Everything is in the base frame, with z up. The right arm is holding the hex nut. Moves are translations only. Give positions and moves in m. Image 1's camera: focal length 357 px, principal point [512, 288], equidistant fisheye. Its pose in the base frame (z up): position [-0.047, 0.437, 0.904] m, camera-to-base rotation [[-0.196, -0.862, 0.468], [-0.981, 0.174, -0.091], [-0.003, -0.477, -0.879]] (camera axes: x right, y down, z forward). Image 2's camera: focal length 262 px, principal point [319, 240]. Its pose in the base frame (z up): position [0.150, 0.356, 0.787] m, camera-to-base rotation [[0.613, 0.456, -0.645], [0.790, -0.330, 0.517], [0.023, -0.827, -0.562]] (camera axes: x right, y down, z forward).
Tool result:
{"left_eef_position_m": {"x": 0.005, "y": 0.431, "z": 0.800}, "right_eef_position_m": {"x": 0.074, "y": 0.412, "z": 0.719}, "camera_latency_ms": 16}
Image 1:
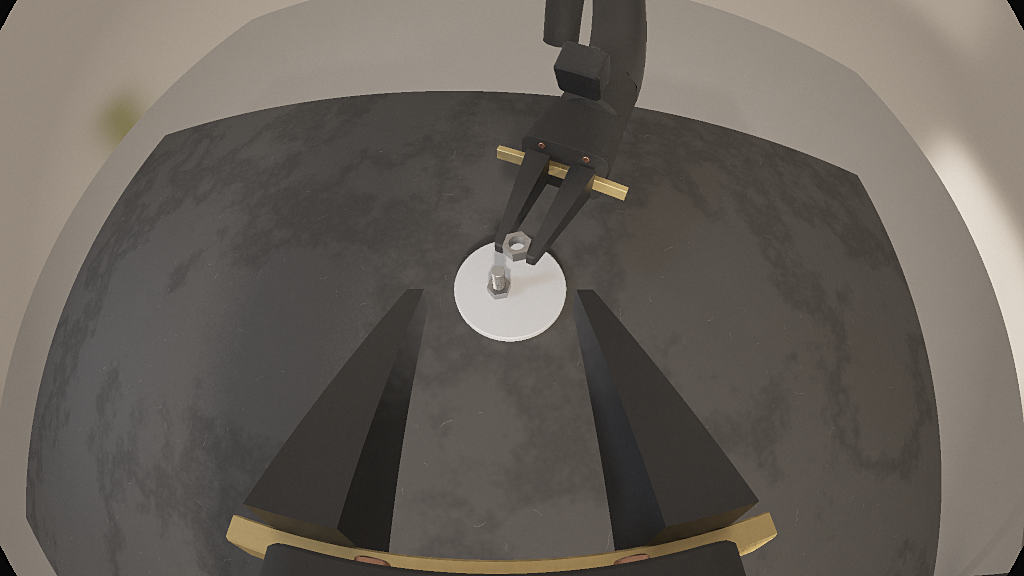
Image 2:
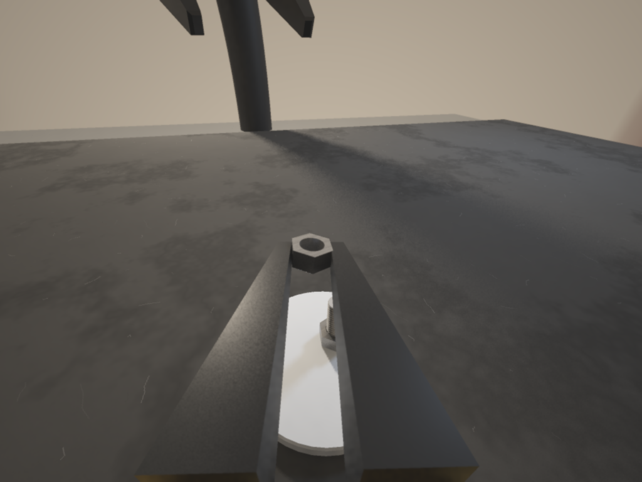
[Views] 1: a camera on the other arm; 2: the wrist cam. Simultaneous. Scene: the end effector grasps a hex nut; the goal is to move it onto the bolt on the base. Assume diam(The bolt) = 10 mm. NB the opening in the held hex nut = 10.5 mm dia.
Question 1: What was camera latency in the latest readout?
16 ms

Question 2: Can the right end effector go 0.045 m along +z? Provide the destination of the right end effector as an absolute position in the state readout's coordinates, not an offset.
{"x": 0.074, "y": 0.412, "z": 0.764}

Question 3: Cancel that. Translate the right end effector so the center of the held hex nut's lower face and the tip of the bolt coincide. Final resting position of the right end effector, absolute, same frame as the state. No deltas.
{"x": 0.079, "y": 0.425, "z": 0.690}
